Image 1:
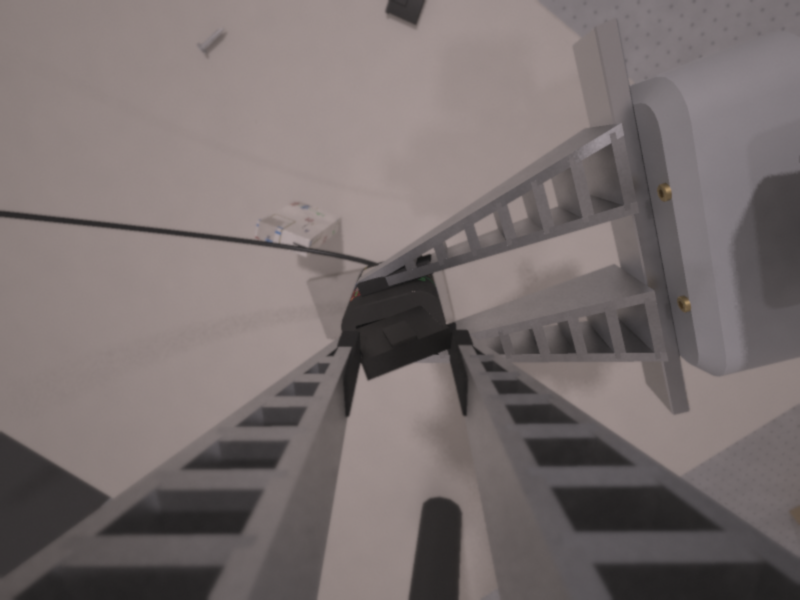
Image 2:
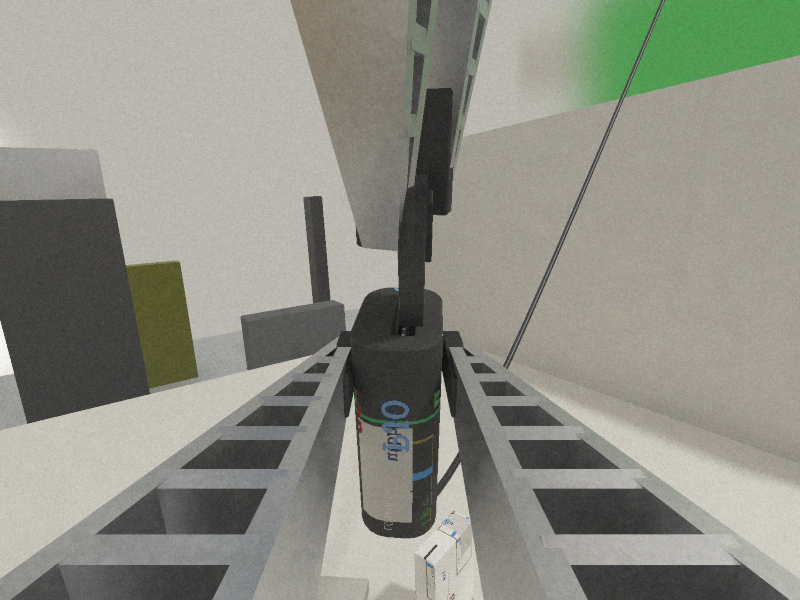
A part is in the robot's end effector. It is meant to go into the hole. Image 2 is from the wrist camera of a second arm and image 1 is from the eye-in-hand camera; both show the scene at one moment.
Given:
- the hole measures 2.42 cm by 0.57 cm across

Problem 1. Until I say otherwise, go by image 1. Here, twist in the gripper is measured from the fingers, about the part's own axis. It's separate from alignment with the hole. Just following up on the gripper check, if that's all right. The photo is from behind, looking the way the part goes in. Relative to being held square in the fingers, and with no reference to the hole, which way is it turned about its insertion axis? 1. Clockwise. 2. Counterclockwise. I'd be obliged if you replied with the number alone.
2
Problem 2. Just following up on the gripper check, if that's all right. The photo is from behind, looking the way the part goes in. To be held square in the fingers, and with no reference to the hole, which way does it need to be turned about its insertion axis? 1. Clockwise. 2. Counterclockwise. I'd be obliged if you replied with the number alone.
1
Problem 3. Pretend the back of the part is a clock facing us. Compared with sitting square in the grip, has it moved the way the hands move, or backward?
It has moved backward, 16.5°.
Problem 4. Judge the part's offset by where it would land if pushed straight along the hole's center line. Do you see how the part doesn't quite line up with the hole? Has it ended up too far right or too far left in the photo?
It's ended up too far left.
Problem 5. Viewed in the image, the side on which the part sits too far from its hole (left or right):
Left
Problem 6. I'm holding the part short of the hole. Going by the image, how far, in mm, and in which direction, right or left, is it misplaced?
0.8 mm, left
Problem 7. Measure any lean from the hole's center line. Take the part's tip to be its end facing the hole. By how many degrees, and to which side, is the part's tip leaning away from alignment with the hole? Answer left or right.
13.0 degrees, left
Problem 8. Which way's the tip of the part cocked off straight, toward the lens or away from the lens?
Away
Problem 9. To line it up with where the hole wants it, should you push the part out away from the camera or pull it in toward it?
Push out
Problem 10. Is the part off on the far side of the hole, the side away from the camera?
No
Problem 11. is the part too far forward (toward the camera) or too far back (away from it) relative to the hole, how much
too far forward, 1.7 mm
